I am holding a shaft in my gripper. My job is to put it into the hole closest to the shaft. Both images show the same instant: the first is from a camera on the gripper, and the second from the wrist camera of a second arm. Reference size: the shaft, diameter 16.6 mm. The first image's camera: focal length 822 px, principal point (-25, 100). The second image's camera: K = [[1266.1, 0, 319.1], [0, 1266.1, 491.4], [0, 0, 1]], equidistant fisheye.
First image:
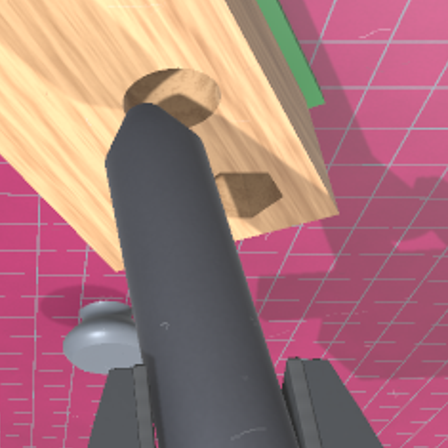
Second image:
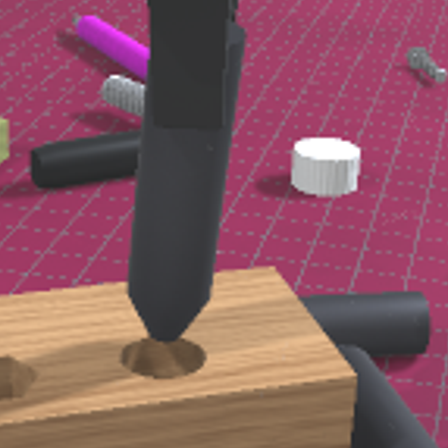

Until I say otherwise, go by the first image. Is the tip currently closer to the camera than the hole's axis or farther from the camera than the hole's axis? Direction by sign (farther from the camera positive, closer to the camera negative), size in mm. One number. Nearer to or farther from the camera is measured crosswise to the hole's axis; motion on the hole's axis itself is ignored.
0.1
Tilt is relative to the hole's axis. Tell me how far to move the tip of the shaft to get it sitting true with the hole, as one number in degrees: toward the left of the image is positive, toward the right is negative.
-5.1°
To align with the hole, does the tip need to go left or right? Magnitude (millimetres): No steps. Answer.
right, 5.0 mm
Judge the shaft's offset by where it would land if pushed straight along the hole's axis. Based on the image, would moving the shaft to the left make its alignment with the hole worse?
Yes
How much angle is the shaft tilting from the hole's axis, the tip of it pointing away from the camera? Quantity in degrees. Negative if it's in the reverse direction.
4.5
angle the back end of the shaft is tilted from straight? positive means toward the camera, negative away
+4.5°
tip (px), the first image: (144, 116)
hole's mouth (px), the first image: (171, 101)
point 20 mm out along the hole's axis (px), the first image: (185, 195)
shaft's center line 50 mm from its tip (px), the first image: (211, 383)
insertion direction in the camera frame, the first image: [0.04, -0.76, 0.65]
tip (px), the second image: (164, 332)
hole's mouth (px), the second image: (163, 356)
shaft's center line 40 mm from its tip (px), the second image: (184, 152)
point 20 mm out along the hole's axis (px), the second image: (164, 265)
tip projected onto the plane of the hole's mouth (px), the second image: (164, 344)
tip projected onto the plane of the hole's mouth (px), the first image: (142, 105)
